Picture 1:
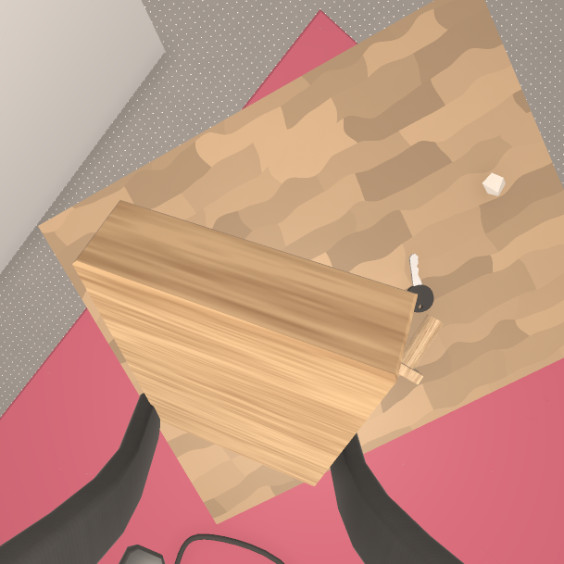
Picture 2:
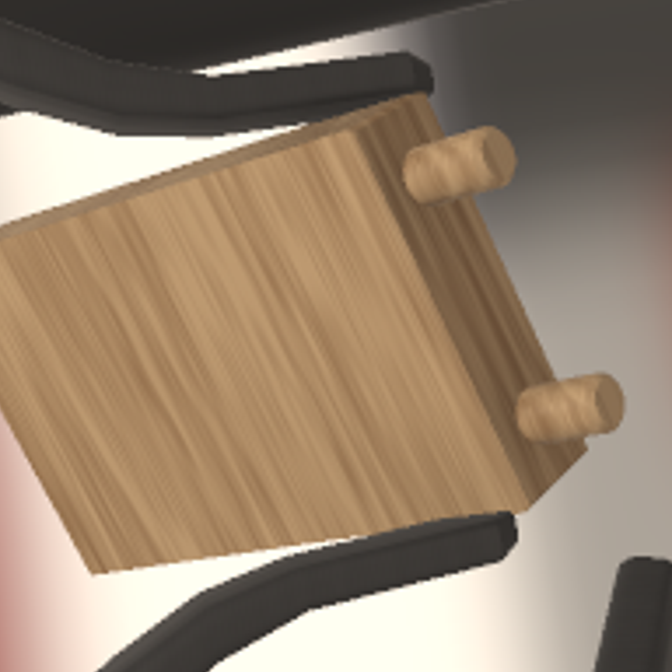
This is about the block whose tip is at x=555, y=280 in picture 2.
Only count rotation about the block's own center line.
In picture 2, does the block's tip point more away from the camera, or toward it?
toward

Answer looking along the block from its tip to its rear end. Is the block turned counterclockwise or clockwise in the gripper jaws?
counterclockwise

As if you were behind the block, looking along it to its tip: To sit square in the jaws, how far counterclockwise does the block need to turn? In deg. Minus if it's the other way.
+19.5

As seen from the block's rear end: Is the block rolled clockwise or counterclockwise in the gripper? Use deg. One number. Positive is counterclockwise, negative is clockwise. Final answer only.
-19.5

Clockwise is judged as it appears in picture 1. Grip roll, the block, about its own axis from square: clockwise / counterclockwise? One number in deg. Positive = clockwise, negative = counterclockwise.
+19.5
